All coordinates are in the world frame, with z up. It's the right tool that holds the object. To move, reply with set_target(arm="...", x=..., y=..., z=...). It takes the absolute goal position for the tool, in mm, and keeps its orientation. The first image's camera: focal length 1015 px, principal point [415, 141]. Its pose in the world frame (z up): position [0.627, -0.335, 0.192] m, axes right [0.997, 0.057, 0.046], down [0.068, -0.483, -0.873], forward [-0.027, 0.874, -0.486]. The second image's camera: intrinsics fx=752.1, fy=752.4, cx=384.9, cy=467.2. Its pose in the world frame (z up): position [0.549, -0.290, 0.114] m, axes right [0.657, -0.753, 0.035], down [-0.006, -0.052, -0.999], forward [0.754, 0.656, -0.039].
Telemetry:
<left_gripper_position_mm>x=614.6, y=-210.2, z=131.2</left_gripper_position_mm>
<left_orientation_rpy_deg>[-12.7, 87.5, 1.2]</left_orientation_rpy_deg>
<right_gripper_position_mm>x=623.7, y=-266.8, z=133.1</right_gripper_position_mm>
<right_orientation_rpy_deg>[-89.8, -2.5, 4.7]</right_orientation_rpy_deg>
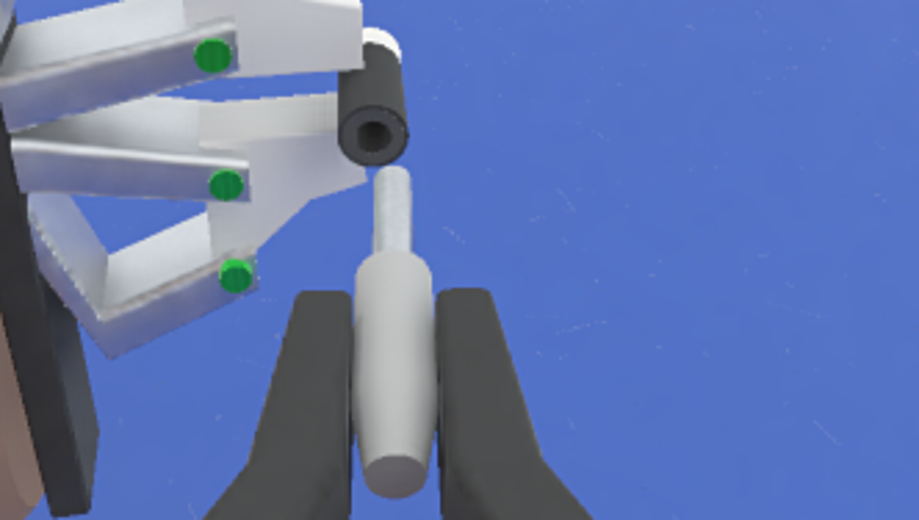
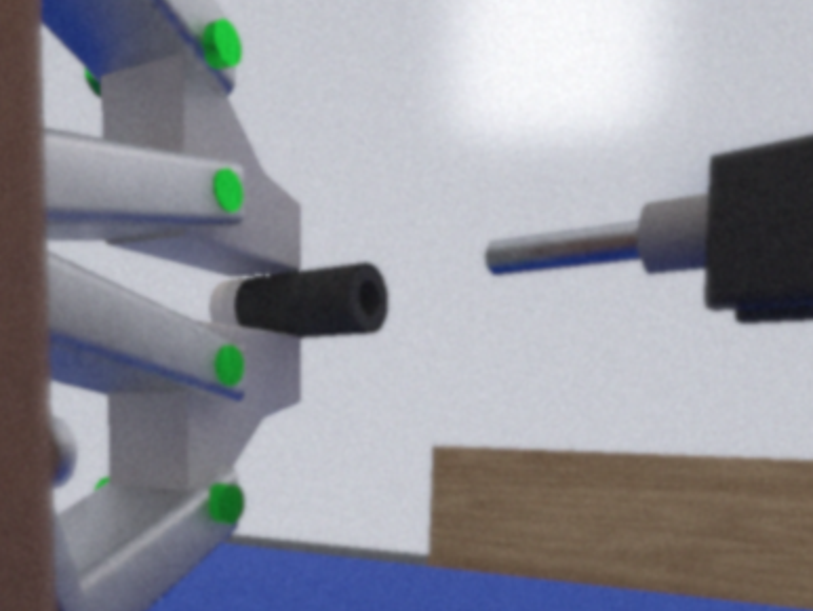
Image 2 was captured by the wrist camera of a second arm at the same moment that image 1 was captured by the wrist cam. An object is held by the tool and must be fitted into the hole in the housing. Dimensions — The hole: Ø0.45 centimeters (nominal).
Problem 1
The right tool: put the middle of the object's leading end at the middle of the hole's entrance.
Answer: set_target(arm="right", x=620.3, y=-251.5, z=129.5)
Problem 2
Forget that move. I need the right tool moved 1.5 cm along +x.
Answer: set_target(arm="right", x=638.7, y=-266.8, z=133.1)
